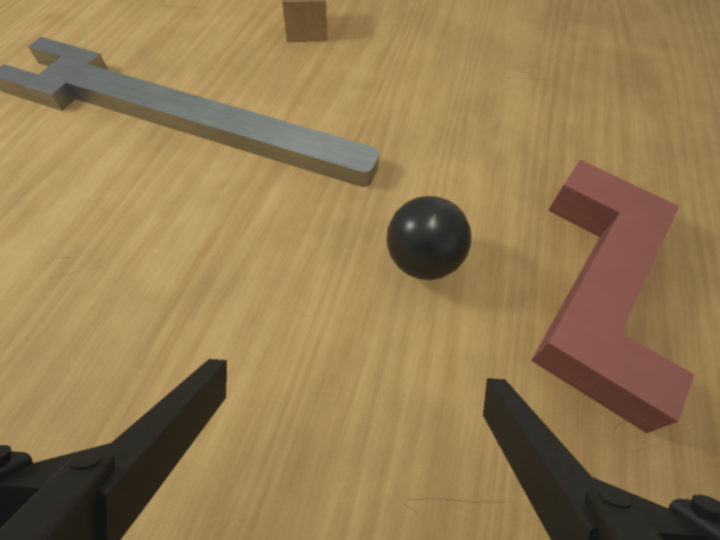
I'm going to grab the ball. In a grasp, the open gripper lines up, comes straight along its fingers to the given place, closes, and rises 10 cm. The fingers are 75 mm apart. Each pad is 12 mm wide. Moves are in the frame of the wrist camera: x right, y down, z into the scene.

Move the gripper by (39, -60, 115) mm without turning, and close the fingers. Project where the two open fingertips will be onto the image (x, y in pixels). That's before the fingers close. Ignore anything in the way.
(359, 218) and (496, 227)

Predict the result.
It's held firmly, and lifts cleanly.
